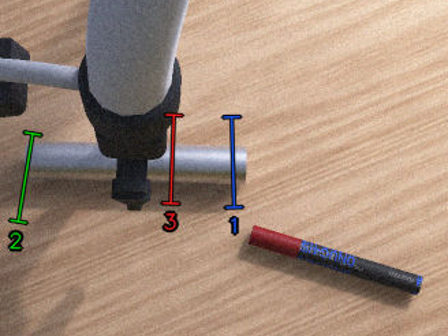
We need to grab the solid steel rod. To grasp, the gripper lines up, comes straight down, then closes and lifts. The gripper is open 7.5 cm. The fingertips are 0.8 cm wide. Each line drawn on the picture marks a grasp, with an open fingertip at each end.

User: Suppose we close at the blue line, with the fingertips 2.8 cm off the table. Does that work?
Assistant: No.
